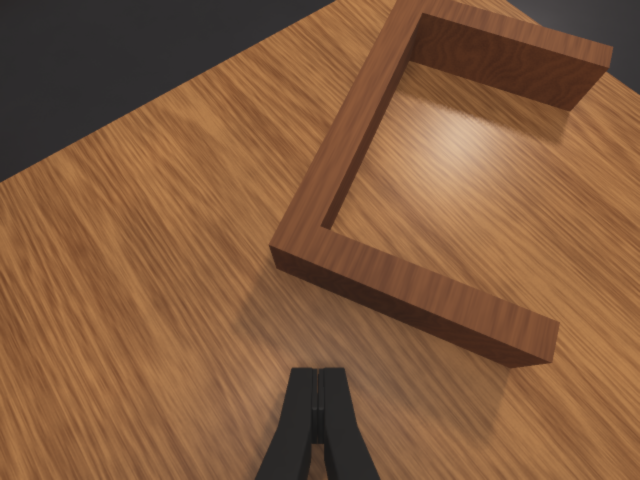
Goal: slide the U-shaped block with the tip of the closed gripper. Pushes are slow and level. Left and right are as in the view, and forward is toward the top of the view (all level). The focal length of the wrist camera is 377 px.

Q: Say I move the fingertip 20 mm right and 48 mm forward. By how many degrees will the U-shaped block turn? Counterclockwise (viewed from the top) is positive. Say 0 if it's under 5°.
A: 0

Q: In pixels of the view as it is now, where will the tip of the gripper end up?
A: (364, 265)
